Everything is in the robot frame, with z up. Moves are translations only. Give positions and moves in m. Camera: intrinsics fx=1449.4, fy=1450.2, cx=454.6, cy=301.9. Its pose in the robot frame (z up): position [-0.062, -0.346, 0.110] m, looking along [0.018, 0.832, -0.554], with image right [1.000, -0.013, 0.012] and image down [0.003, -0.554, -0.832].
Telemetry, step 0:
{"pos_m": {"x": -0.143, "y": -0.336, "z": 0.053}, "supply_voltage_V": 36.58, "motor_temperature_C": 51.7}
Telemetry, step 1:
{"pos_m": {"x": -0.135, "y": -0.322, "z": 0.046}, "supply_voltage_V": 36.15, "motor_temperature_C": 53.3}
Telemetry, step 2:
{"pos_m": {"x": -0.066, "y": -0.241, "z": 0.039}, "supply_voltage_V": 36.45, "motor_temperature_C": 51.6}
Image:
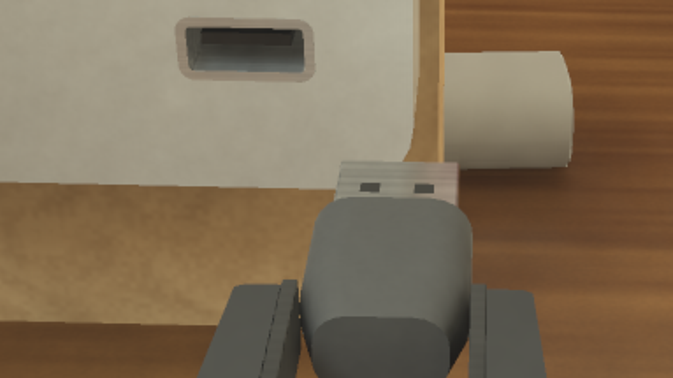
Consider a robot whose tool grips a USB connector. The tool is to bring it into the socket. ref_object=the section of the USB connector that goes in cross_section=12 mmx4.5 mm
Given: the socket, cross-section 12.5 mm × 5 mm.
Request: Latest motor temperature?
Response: 51.6 C
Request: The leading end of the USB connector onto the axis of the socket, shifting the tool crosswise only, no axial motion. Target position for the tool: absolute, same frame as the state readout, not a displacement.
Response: {"x": -0.083, "y": -0.240, "z": 0.047}
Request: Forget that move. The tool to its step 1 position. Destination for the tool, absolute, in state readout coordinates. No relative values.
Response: {"x": -0.135, "y": -0.322, "z": 0.046}
